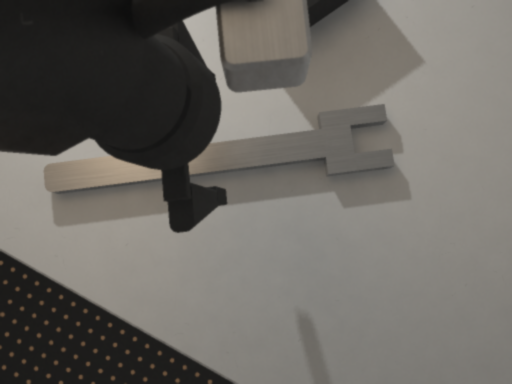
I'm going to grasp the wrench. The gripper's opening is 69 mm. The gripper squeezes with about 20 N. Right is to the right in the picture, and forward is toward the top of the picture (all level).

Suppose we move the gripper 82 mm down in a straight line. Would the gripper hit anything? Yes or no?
Yes
